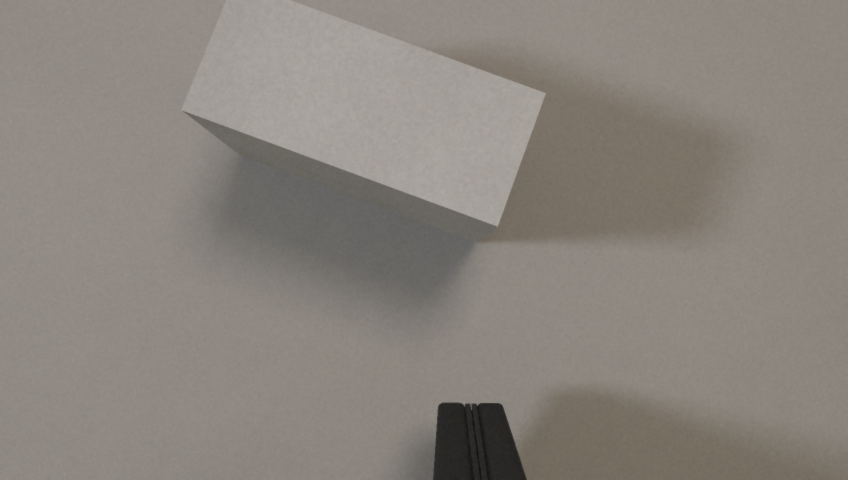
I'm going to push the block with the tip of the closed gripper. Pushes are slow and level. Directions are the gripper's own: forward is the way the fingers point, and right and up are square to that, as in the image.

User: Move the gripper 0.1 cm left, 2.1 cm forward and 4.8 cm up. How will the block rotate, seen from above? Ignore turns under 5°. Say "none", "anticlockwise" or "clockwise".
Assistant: anticlockwise

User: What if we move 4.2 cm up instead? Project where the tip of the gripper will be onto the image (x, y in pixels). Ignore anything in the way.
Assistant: (478, 233)
